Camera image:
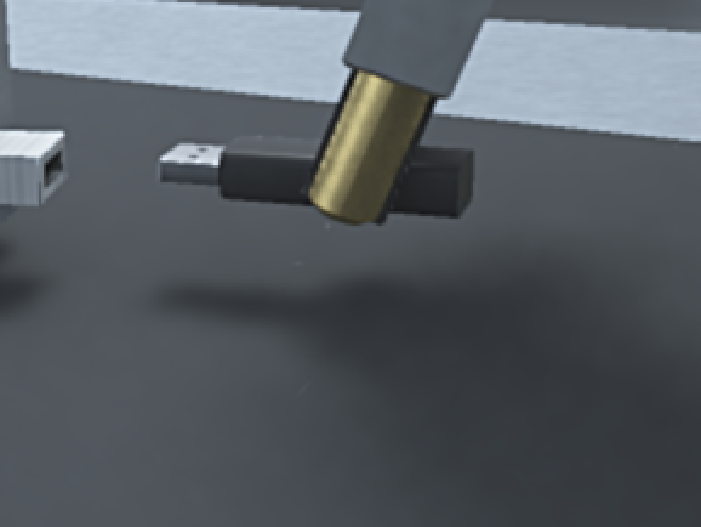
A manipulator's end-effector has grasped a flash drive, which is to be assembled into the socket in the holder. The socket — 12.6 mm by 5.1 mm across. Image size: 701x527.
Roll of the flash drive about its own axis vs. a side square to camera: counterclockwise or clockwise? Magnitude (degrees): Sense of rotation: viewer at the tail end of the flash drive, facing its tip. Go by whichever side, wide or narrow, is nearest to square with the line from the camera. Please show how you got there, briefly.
Across its tip, its midline runs from (168, 151) to (169, 173)
Square to the camera, that would run from (170, 151) to (168, 173)
So it's rolled about 17° counterclockwise
So: Counterclockwise, 17°

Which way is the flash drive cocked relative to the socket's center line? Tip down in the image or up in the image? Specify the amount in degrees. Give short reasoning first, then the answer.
Tip at (169, 162)
50 mm back along its center line: (442, 181)
If it were straight, that would be at (447, 171)
The difference has a component of 10.8 px down in the image
At about 5.56 px/mm, that's 10.8 / 5.56 = 1.9 mm
Its tail end leans asin(1.9 / 50) = 2° that way, so its tip points up in the image
So: Up, 2°

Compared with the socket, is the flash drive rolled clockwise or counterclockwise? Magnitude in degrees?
Clockwise, 1°

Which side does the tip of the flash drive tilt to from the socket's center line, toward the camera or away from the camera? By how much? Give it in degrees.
Away, 7°

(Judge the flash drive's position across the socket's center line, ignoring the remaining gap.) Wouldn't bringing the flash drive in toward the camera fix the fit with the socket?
Yes

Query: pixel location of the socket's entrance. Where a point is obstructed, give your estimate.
(53, 168)

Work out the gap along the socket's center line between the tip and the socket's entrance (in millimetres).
21.5 mm

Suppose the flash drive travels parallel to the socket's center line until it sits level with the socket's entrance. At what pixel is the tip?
(62, 159)
